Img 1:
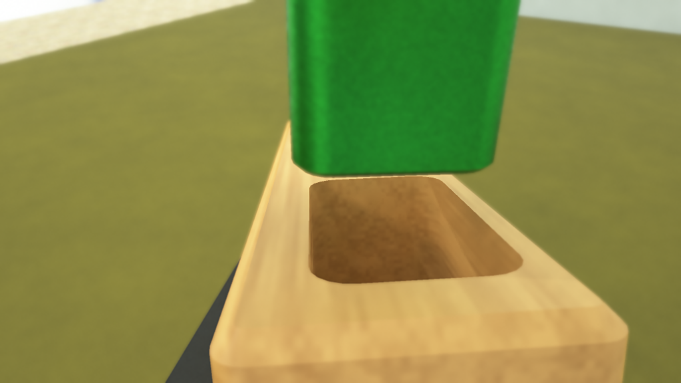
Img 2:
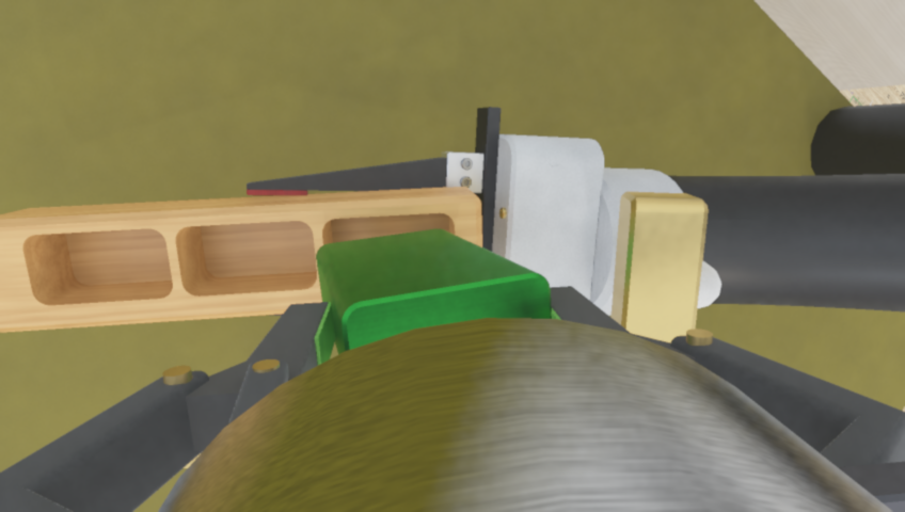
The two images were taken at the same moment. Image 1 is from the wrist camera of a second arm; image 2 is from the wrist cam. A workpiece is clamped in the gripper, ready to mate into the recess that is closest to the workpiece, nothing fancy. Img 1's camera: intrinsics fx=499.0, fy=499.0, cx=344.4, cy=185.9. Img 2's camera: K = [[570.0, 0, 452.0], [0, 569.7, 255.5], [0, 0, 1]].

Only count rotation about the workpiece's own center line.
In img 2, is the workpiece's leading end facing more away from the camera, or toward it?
away
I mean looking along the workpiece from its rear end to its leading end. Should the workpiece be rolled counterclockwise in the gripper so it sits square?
no
